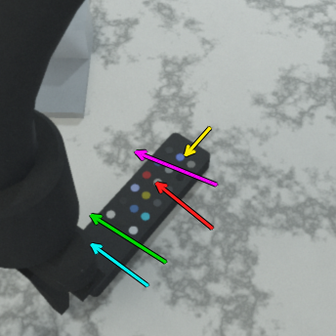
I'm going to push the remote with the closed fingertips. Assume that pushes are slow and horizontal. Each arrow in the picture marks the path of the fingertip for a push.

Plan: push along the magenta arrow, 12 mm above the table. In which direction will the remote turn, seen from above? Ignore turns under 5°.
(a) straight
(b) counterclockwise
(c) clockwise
b
